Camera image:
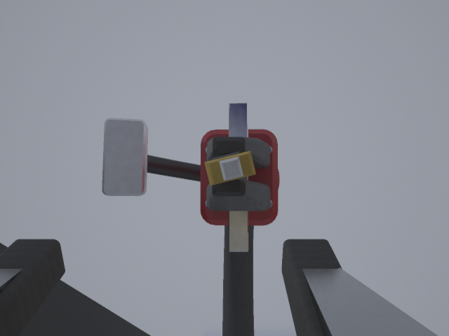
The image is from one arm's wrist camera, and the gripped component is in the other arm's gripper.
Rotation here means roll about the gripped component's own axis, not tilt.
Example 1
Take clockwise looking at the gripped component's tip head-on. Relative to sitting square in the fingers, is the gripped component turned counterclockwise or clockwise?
counterclockwise
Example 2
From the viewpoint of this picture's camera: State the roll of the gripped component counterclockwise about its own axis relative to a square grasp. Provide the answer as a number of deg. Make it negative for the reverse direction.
14
